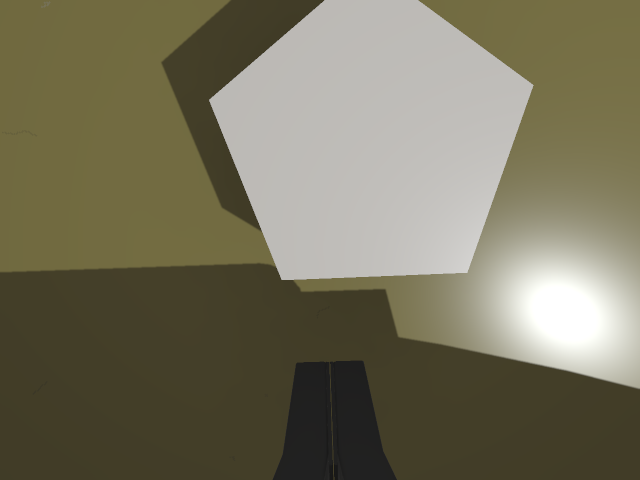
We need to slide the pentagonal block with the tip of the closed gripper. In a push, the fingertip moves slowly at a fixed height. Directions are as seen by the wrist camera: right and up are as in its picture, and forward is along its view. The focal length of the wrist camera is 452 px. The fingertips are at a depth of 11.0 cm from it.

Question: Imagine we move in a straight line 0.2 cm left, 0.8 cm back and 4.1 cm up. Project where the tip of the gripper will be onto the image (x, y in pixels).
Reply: (323, 212)

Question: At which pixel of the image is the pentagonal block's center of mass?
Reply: (364, 147)

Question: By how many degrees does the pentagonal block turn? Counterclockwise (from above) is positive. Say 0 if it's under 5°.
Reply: -6

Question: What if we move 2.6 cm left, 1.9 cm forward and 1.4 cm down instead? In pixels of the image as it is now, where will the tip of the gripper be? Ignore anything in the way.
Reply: (238, 409)

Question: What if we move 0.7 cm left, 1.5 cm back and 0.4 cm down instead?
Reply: (297, 421)

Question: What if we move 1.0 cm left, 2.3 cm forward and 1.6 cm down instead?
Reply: (295, 409)

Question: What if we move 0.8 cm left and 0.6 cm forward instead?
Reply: (297, 373)

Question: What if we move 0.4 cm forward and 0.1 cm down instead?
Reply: (330, 379)
